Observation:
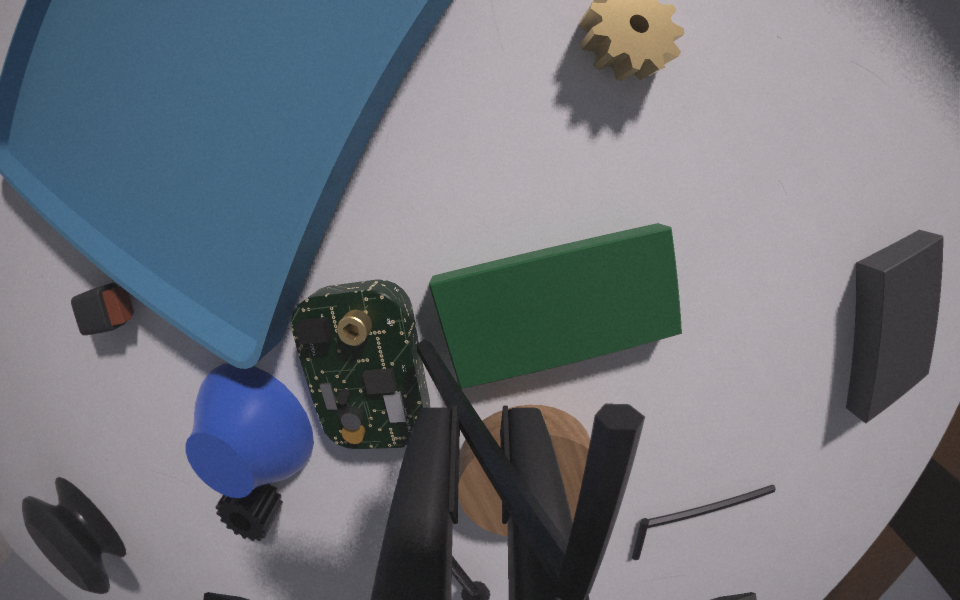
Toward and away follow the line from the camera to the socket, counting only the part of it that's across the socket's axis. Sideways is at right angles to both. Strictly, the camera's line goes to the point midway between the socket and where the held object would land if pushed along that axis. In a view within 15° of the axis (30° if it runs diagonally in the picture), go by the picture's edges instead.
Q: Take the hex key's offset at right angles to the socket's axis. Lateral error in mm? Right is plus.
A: 20.4 mm

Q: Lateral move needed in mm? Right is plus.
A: -20.4 mm

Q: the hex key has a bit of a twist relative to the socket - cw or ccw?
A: cw

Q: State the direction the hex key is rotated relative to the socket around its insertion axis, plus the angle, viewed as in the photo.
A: clockwise, 7°

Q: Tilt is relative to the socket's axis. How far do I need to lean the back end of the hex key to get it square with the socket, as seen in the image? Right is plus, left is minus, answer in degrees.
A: -19°
